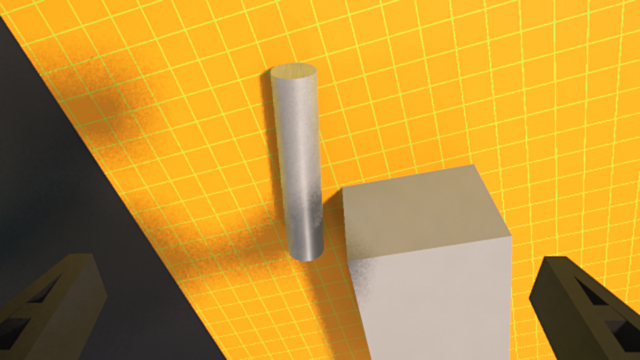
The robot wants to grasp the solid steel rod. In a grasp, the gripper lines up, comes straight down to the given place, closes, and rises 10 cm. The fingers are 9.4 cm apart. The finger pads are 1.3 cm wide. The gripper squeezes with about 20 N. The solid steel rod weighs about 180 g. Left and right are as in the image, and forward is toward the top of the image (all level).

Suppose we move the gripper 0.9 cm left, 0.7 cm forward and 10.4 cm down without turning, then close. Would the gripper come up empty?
No
